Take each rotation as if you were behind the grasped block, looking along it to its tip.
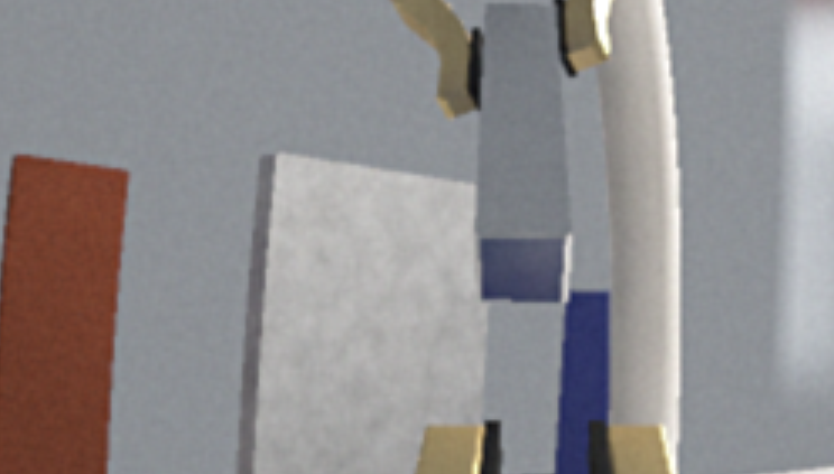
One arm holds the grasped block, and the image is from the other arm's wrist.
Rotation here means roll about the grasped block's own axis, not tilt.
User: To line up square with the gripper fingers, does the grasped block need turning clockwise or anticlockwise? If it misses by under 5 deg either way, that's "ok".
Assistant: Clockwise
